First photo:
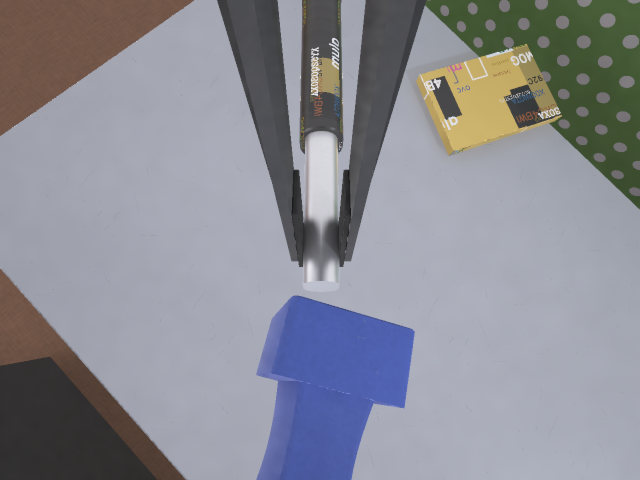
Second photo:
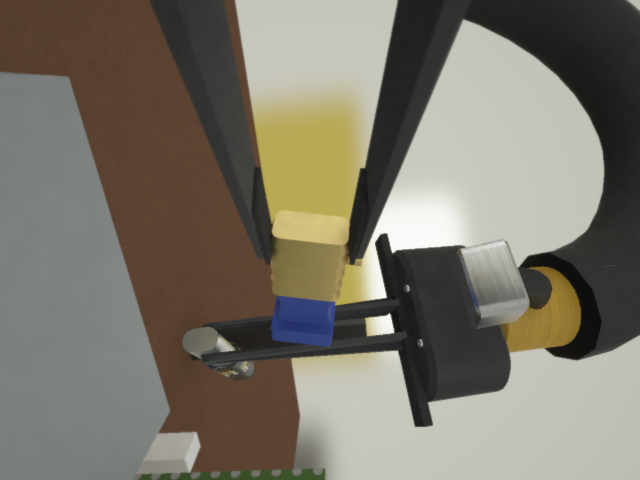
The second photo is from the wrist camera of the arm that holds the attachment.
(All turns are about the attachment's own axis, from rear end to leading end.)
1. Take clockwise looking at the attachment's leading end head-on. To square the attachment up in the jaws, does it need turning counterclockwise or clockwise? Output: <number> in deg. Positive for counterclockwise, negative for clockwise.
-6
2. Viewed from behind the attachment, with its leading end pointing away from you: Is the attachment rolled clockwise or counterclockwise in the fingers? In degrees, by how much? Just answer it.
clockwise, 6°
